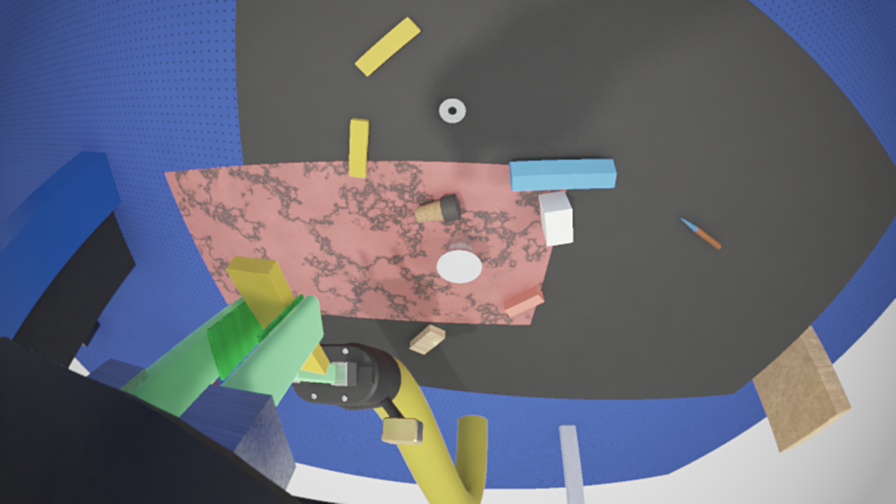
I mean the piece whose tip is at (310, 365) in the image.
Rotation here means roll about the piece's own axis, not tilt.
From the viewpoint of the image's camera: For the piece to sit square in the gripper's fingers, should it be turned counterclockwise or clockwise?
counterclockwise
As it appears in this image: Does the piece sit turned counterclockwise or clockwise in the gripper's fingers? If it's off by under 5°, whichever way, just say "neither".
clockwise
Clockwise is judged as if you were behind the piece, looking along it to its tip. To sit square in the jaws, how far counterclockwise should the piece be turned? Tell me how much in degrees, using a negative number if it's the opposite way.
7
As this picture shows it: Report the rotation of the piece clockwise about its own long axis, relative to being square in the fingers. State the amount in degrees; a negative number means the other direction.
7
